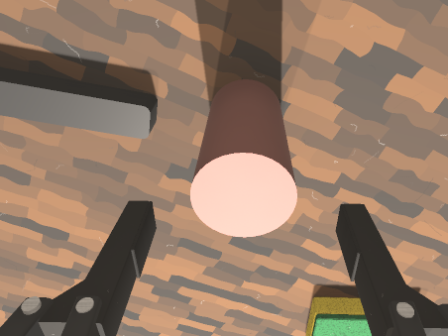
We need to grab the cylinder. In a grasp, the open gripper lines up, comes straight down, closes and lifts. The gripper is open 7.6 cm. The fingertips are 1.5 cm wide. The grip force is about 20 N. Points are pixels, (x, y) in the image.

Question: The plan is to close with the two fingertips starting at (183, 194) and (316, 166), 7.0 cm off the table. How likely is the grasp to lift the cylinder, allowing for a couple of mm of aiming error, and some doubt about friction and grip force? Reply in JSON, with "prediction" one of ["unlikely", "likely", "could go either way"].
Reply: {"prediction": "likely"}
